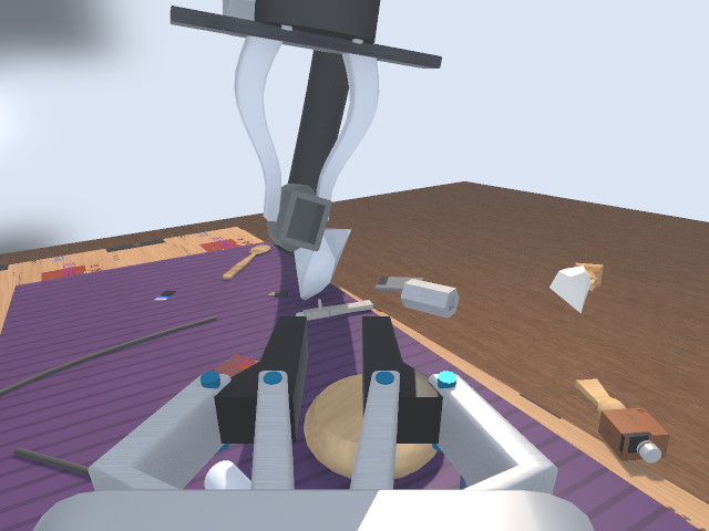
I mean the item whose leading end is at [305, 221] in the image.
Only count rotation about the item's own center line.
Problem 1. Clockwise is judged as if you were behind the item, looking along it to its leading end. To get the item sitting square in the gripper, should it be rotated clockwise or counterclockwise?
clockwise
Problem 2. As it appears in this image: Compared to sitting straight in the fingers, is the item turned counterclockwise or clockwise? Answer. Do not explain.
clockwise
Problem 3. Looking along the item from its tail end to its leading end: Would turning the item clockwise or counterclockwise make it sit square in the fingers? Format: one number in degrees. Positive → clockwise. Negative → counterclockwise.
+13
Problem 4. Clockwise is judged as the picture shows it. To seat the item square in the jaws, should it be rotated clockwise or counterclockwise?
counterclockwise
